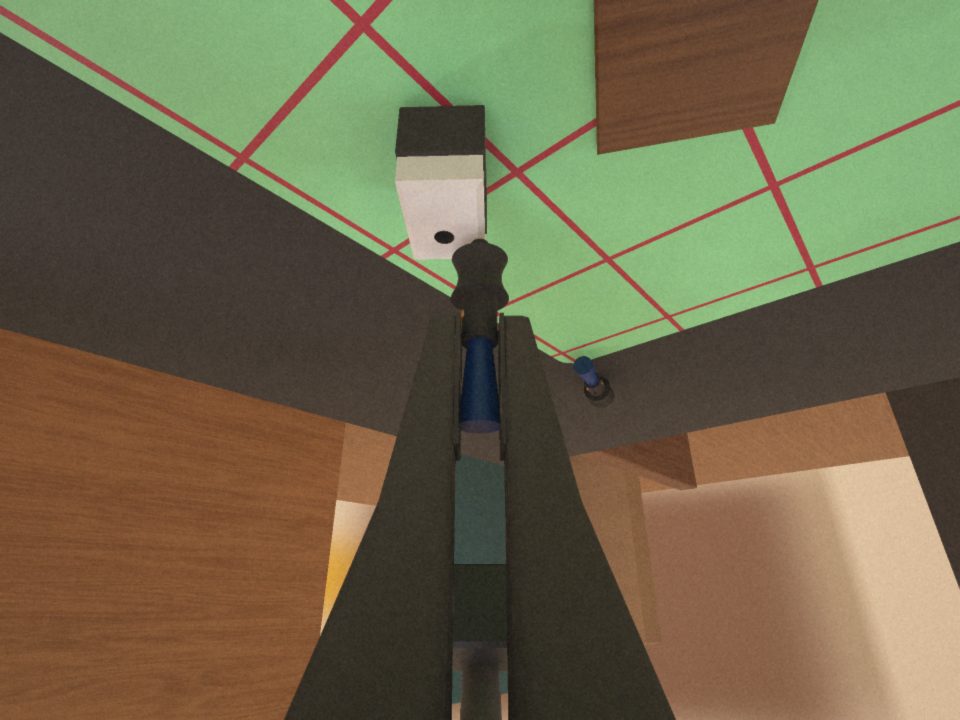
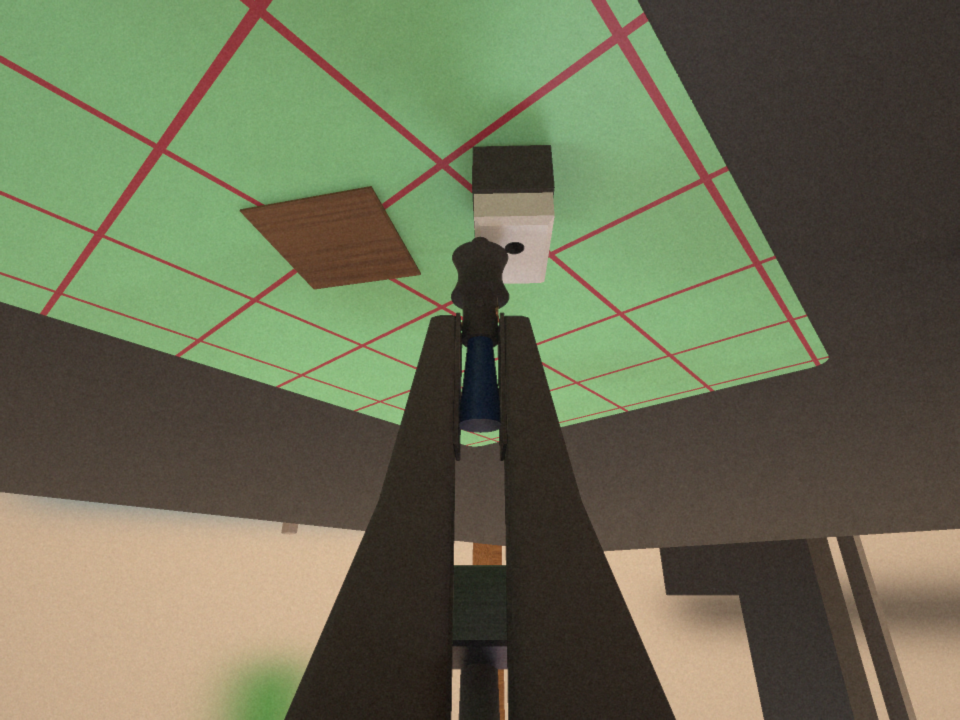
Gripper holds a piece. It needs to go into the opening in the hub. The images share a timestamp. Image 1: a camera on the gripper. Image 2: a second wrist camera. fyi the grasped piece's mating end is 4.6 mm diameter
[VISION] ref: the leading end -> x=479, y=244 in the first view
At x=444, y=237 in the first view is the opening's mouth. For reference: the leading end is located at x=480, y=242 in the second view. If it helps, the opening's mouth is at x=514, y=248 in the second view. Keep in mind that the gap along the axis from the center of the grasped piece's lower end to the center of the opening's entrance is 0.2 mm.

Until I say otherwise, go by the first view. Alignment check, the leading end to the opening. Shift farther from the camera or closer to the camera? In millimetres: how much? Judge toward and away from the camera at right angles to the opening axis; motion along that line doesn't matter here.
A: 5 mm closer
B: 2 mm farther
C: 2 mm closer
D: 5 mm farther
C
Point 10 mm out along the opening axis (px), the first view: x=443, y=271
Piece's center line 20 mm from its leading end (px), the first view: x=479, y=314
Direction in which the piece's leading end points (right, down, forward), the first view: [0.00, -0.90, 0.43]
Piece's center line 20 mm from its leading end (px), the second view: x=480, y=312
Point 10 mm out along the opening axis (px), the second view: x=515, y=281
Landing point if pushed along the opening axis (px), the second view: x=480, y=242
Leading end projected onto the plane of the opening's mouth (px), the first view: x=479, y=243

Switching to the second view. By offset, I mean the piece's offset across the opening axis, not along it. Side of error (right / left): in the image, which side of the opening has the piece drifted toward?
Left
